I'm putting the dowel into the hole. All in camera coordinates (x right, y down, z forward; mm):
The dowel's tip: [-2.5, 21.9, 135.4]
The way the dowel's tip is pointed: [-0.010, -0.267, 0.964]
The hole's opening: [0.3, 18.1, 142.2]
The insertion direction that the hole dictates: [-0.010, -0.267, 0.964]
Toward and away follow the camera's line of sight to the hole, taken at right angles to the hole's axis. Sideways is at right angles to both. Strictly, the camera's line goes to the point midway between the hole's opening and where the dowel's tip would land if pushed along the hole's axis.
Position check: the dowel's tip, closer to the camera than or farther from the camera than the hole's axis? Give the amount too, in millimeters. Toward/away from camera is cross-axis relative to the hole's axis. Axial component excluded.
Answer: Farther, 2 mm
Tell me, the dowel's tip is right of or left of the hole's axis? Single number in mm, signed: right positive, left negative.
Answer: -3
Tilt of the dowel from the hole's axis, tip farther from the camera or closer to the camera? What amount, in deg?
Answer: 0°
